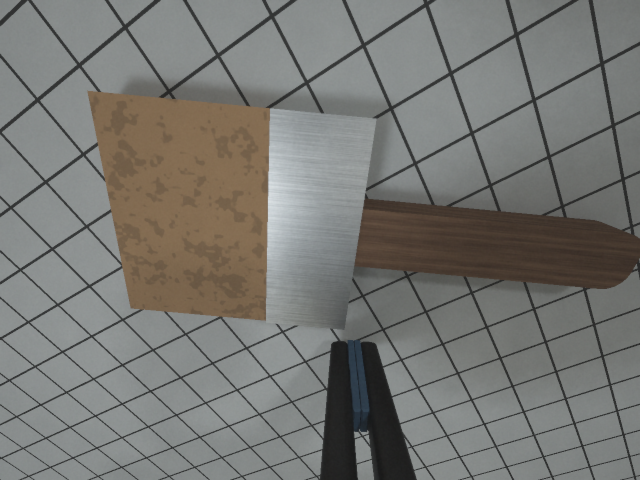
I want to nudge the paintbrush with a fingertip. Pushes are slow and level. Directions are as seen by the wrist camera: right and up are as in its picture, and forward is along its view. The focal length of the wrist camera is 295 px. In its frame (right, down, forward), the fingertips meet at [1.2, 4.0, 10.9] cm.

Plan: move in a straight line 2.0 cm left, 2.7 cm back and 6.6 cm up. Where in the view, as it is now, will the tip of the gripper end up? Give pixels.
[291, 148]

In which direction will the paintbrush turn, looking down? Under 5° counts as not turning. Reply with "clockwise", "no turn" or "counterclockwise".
no turn
